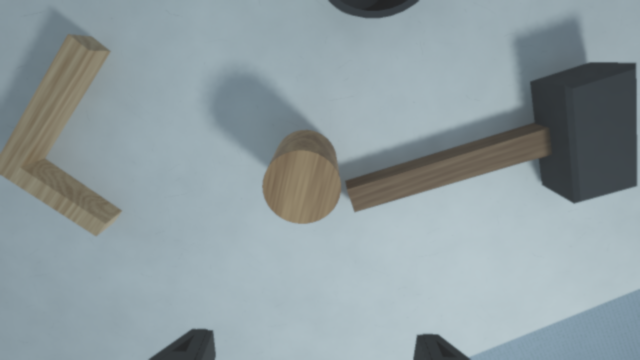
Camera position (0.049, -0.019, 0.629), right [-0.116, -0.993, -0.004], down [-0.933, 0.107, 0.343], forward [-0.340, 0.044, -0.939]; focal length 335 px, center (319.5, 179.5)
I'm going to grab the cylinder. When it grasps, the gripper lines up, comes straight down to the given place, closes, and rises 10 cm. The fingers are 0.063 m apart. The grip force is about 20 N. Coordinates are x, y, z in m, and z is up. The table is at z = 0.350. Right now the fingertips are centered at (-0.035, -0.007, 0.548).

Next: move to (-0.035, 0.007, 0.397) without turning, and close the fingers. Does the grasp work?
Yes.

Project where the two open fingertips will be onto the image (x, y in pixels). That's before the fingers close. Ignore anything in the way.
(256, 181) and (341, 183)

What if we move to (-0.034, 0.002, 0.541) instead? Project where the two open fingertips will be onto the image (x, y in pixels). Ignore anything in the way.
(193, 326) and (381, 330)

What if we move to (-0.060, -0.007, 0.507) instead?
(253, 312) and (392, 315)
